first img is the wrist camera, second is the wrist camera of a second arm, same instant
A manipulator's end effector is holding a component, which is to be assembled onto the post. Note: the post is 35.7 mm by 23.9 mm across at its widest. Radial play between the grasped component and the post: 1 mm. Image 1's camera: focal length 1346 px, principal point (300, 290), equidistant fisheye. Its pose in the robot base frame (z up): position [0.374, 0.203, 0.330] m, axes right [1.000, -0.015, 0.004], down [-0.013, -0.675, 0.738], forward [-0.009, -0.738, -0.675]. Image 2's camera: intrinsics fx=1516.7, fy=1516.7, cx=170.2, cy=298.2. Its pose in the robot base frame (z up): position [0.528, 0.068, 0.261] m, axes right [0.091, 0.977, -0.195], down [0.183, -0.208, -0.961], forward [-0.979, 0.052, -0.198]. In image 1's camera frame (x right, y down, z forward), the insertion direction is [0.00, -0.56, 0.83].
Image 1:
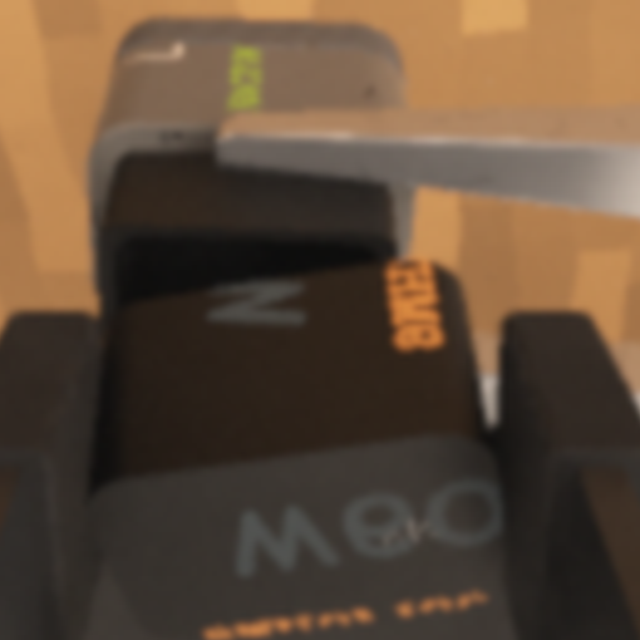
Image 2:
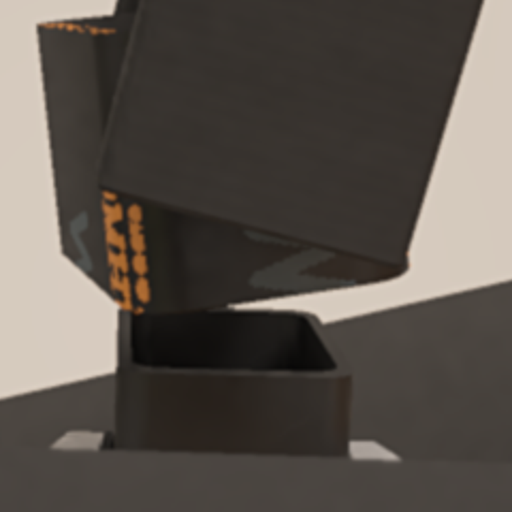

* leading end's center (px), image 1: (295, 371)
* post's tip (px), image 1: (245, 313)
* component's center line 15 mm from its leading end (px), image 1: (300, 470)
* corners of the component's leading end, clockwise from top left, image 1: (90, 307), (459, 249), (481, 427), (155, 475)
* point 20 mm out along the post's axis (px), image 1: (239, 419)
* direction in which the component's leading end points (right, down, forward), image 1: [-0.04, -0.67, 0.75]
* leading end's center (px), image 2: (222, 260)
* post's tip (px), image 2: (226, 337)
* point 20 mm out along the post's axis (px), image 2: (233, 155)
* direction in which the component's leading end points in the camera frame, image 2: [0.09, 0.97, 0.23]
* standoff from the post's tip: 10 mm
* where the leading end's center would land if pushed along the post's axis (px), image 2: (218, 349)
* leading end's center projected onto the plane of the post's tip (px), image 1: (295, 323)
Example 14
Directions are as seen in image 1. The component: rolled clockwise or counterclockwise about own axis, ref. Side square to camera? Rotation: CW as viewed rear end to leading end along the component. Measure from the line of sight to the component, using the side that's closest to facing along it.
counterclockwise
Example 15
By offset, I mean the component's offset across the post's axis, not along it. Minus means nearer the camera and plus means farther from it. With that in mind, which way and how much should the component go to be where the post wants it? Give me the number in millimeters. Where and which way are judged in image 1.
-1 mm
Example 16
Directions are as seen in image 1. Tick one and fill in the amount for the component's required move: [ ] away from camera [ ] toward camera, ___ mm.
Toward camera, 1 mm
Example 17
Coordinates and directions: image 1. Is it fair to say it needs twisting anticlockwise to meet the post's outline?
No
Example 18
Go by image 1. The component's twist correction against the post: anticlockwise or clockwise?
The twist correction is clockwise.
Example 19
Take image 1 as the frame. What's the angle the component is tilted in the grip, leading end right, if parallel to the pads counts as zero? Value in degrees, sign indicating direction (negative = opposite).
-2
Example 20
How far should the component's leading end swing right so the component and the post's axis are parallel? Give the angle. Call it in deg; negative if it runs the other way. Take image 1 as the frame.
+2
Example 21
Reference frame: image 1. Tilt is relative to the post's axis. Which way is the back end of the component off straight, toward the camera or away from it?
Away from the camera, by 7°.
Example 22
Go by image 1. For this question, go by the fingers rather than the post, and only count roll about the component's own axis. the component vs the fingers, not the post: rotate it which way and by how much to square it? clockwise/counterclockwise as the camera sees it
clockwise, 10°
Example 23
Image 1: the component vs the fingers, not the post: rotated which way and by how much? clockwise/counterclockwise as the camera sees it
counterclockwise, 10°
